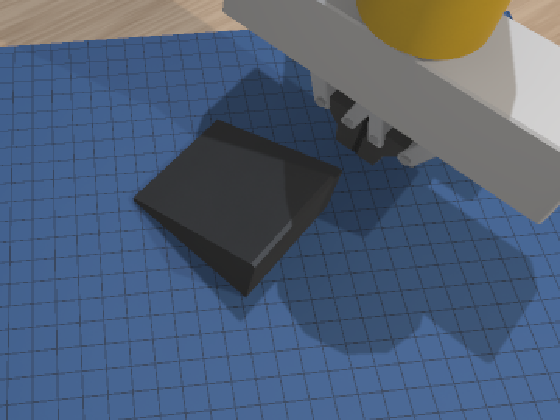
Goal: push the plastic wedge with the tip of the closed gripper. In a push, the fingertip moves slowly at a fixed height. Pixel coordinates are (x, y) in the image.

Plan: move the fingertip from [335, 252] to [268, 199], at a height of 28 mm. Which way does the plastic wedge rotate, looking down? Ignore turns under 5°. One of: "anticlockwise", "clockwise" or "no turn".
no turn
